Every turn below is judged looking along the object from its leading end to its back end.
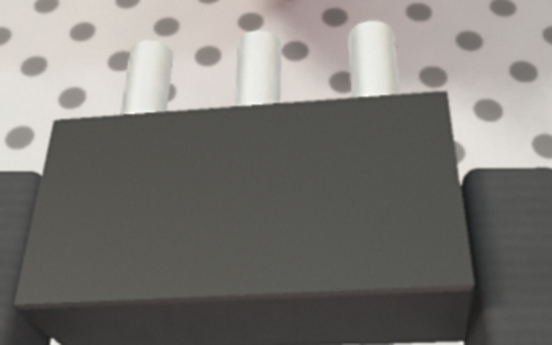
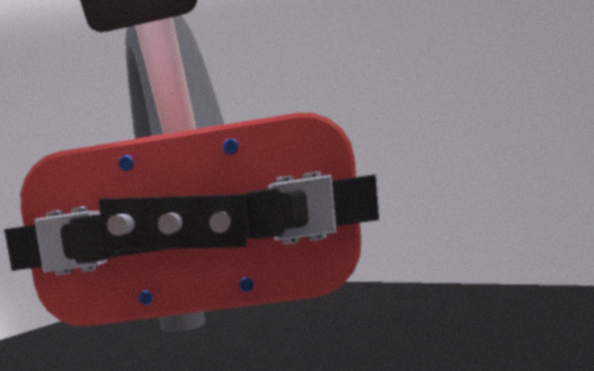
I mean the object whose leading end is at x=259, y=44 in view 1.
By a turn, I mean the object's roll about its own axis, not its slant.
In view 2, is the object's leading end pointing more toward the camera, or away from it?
toward
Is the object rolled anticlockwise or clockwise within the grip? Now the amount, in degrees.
clockwise, 7 deg
